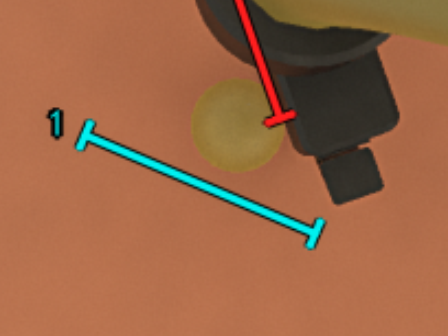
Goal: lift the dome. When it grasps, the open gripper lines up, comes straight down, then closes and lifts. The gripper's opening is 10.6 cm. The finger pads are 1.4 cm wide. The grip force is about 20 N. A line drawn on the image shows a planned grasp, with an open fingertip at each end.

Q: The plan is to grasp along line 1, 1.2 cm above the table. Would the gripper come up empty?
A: Yes
